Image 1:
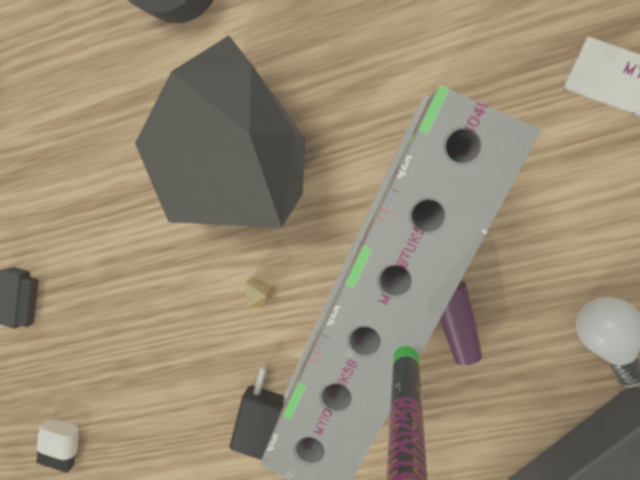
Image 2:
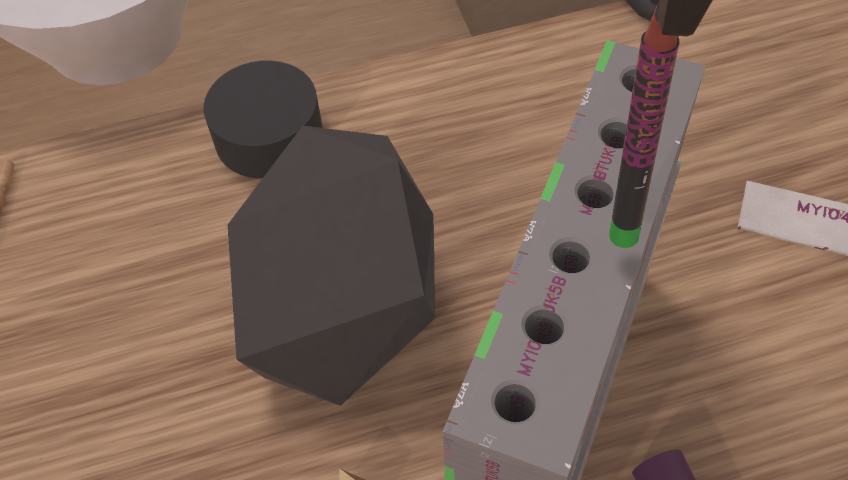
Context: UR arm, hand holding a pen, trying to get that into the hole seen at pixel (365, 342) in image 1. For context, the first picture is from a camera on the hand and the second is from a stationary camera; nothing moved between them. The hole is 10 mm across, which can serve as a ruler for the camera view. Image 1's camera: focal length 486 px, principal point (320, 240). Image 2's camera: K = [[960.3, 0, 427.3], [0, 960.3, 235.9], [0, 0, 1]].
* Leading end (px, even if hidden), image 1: (405, 356)
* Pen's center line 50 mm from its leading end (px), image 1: (406, 455)
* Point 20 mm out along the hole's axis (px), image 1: (361, 370)
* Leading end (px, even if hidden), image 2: (623, 238)
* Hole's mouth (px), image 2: (571, 255)
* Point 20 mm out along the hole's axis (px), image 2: (578, 212)
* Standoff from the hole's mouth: 8.0 mm
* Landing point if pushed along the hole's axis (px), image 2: (619, 254)
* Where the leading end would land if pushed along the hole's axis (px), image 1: (405, 345)

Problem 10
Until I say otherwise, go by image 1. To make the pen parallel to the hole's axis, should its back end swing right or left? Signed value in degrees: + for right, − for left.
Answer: 1

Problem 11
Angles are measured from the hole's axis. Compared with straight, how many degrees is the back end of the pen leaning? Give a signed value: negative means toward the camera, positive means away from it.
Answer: -2°

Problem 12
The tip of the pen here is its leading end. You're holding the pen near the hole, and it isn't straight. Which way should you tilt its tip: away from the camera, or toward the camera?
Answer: toward
